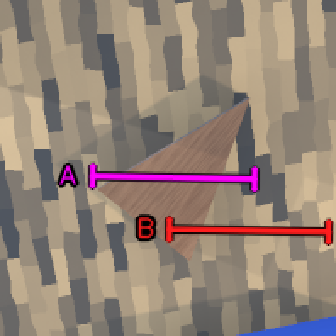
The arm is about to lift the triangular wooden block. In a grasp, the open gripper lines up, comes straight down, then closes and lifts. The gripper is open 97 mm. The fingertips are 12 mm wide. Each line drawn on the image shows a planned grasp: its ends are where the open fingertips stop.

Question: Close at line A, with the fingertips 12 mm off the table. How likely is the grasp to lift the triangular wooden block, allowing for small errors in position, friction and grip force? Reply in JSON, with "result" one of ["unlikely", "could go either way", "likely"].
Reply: {"result": "likely"}
